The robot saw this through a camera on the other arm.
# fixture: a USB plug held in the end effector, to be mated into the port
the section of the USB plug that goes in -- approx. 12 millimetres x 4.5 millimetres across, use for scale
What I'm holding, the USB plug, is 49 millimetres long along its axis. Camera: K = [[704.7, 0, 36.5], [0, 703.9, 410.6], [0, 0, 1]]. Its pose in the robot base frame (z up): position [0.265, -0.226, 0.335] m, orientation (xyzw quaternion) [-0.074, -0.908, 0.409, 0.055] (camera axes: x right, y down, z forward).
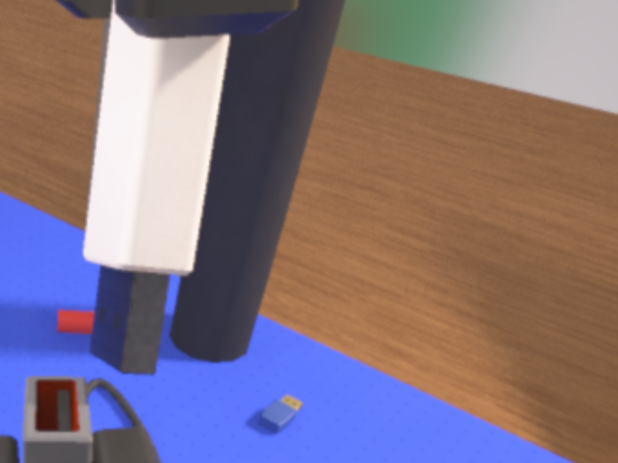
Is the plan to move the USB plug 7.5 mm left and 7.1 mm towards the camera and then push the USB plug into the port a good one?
Not yet. Tilt the USB plug's back end 5° left and 15° towards the camera, pivoting on its tip. Twist it 14° clockwise, as seen from its back end. Then make that move, and slide it straight in.
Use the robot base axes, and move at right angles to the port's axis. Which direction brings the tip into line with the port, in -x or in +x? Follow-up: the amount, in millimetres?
9.2 mm +x
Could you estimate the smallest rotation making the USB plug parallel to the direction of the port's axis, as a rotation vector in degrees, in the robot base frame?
[-14, 8, 2]
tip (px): [120, 364]
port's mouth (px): [56, 404]
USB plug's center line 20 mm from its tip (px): [143, 198]
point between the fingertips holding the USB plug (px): [156, 23]
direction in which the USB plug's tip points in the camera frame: [-0.10, 0.96, 0.26]
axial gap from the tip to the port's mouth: 2.1 mm
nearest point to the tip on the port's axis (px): [56, 388]
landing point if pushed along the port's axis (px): [119, 379]
